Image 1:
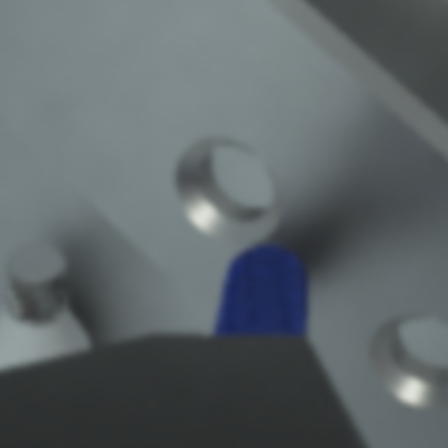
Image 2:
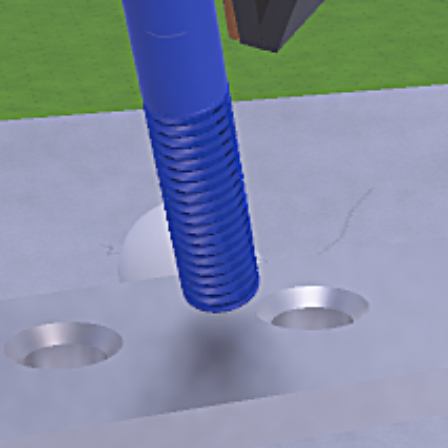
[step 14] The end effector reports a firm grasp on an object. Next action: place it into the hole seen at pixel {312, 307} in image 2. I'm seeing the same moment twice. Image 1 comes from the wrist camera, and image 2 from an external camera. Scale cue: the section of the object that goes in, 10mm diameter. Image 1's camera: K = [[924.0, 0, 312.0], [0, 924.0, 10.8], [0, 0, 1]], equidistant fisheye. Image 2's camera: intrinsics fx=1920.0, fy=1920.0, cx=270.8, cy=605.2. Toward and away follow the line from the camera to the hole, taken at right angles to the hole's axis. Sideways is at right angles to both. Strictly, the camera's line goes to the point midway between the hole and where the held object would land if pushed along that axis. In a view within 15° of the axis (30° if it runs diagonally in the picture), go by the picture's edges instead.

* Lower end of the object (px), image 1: (267, 280)
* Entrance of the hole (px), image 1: (227, 192)
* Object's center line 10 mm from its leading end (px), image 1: (262, 320)
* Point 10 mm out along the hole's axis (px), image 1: (187, 231)
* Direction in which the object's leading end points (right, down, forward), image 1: [0.01, -0.17, 0.99]
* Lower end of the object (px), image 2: (221, 287)
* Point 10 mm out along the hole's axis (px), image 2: (311, 230)
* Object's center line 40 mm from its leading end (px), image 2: (170, 10)
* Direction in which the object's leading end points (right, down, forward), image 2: [0.12, 0.61, 0.79]
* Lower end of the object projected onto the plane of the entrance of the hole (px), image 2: (222, 309)
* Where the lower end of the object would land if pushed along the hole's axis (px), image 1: (277, 267)
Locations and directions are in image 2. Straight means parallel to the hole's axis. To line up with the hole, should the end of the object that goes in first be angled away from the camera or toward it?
toward
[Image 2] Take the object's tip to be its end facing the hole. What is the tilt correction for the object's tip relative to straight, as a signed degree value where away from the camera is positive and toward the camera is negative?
-21.2°
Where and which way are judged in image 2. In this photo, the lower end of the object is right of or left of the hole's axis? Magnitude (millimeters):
Left, 11 mm
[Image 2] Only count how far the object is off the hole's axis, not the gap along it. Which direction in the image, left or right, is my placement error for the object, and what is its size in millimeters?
Left, 11 mm
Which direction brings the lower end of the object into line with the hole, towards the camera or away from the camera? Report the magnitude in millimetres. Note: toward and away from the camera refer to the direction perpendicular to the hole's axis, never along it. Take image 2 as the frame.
0 mm
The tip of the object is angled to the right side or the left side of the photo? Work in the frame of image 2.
It is angled to the right side.
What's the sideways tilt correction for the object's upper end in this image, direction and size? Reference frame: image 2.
Right, 5.6°
